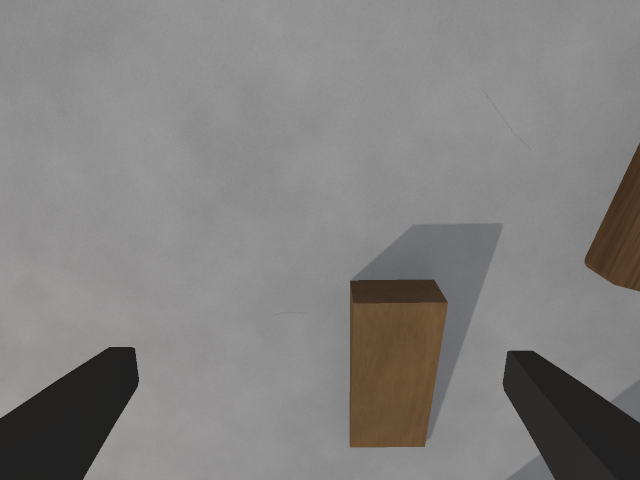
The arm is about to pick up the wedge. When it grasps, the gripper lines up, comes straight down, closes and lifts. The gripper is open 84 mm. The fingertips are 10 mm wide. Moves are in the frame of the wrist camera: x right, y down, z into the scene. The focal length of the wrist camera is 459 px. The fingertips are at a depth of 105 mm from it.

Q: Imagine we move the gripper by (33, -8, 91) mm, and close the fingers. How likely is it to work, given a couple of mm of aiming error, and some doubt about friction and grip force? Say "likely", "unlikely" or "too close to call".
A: likely

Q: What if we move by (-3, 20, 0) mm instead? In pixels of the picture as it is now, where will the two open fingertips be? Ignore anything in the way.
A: (125, 452) and (493, 455)

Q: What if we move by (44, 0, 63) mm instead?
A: (326, 317) and (557, 319)

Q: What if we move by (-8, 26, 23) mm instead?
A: (143, 433) and (443, 436)

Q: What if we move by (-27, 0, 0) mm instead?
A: (19, 364) and (386, 367)

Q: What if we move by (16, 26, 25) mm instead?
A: (227, 430) and (524, 433)
